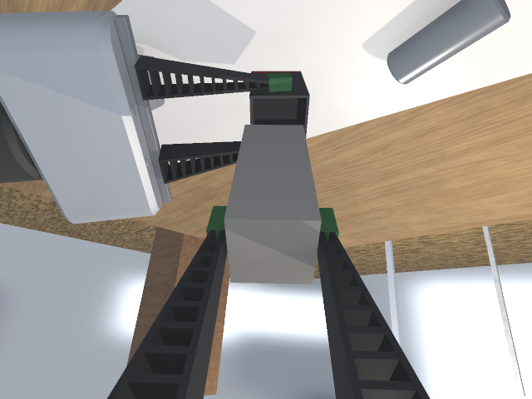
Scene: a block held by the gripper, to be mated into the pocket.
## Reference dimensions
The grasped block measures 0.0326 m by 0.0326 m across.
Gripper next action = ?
Swing the block's tail end 2.2° to the right and 3.0° away from the viewer, pivoting on its tip. Shift the block 4.9 mm to the right and 2.3 mm toward the viewer. Then slide it straight in.

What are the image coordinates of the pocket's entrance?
(278, 124)

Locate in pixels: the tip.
(273, 151)

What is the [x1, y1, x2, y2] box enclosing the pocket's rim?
[252, 98, 306, 147]

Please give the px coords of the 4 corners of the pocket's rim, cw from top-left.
(252, 98), (306, 98), (302, 147), (253, 147)

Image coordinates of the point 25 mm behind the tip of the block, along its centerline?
(273, 172)

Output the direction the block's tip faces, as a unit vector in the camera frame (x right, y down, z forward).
[0.03, -0.58, 0.81]

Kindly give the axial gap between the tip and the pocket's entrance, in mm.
31.8 mm

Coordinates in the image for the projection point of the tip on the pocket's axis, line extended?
(281, 146)

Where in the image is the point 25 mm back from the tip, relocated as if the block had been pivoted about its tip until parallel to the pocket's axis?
(275, 174)

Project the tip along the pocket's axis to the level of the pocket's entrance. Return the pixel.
(271, 128)
